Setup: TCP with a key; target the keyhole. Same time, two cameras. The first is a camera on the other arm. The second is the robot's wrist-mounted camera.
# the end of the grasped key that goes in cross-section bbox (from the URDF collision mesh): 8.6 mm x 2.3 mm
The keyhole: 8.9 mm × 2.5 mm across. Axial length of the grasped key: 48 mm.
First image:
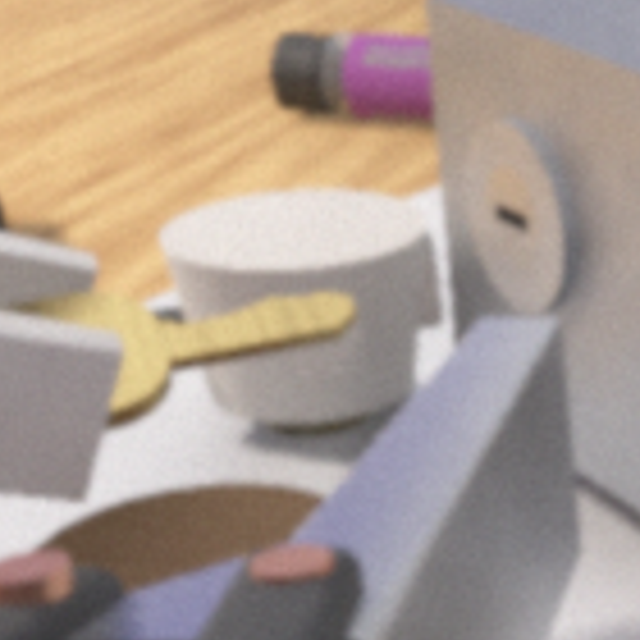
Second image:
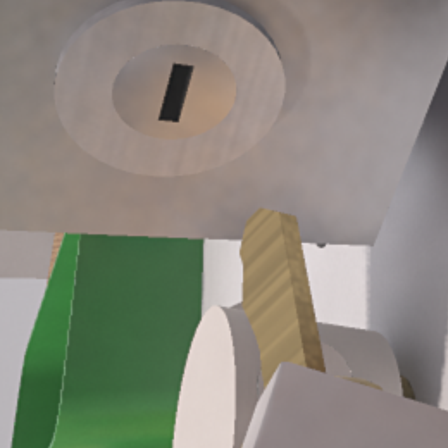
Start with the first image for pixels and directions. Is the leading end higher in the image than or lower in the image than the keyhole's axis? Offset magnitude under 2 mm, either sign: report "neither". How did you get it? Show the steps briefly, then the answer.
Leading end at (353, 308), keyhole at (512, 218)
Gap along the axis ≈ 24.0 mm
Pushed straight in, it lands at (514, 272)
Its miss has a component of 54.2 px toward the bottom of the picture
Scale that way ≈ 7.27 px/mm
Offset = 54.2 / 7.27 = 7.5 mm
Answer: lower
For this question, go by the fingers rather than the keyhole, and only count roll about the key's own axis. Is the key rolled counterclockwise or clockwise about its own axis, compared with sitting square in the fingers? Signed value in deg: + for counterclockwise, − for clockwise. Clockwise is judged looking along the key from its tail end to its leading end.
-18
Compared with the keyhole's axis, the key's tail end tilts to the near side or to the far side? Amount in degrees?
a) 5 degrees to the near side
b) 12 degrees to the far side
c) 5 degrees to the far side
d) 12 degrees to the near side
b
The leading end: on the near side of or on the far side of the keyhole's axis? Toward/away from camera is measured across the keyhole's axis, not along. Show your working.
The first image: leading end at (353, 308), keyhole at (512, 218)
The second image: leading end at (261, 216), keyhole at (175, 93)
Let g be the gap along the axis, d the offset away from the first image's camera, and s the offset downward in the first image
s ≈ 7.5 mm
In the first image it looks 22.8 mm out along the axis: 0.89 g + 0.45 d - 0.01 s = 22.8
In the second image it looks 15.0 mm out along the axis: 0.54 g + 0.84 d - 0.07 s = 15.0
Solving: g = 24.2 mm, d = 2.9 mm
Answer: far side
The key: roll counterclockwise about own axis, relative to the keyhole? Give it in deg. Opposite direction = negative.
-18
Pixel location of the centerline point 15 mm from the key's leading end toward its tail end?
(236, 331)
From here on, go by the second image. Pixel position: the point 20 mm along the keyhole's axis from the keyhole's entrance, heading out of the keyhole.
(184, 187)
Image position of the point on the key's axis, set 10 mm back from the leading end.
(273, 289)
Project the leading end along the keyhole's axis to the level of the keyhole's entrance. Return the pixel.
(240, 102)
